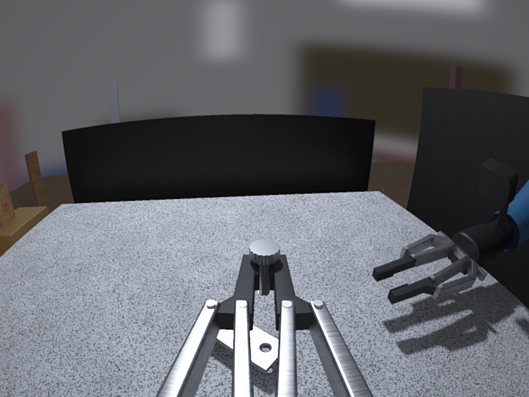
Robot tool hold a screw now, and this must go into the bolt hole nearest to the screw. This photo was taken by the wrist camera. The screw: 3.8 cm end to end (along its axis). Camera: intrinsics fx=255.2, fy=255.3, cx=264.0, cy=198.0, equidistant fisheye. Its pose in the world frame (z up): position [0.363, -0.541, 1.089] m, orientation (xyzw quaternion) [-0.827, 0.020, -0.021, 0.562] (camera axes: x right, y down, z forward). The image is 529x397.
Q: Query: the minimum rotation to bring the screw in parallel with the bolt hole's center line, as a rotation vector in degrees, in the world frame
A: [0, 0, 0]
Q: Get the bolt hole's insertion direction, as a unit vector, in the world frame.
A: [0.00, 0.00, -1.00]
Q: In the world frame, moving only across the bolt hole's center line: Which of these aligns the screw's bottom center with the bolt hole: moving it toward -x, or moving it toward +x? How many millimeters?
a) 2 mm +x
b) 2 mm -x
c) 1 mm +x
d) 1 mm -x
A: a
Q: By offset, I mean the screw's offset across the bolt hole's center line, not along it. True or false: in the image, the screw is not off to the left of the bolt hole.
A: False
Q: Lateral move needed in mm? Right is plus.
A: 2 mm
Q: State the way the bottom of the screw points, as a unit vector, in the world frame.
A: [0.00, 0.00, -1.00]
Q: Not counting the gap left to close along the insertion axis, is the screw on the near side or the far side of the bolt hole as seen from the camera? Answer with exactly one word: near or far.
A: near
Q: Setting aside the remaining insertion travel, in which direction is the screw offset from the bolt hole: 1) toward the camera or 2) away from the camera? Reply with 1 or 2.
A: 1
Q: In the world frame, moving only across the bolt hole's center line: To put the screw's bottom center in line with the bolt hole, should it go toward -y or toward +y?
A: +y
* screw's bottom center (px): (264, 292)
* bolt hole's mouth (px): (265, 347)
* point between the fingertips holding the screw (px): (264, 262)
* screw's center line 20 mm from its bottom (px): (264, 270)
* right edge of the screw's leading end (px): (269, 292)
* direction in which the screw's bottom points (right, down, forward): [-0.01, 0.93, 0.37]
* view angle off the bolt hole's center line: 35°
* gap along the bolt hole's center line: 75 mm
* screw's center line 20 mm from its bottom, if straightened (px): (264, 270)
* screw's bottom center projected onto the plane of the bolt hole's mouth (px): (263, 352)
